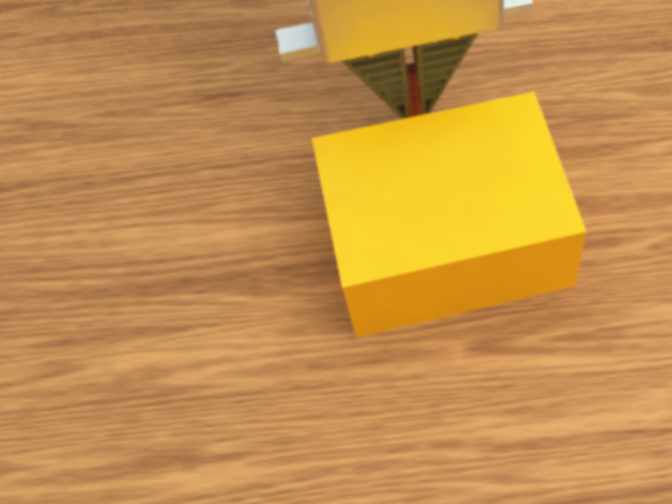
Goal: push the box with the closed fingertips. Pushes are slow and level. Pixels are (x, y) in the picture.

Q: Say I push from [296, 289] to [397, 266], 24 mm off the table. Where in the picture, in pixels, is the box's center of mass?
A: [446, 213]

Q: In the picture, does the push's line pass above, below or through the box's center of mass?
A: Below it

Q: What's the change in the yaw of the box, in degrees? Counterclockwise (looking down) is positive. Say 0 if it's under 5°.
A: 14
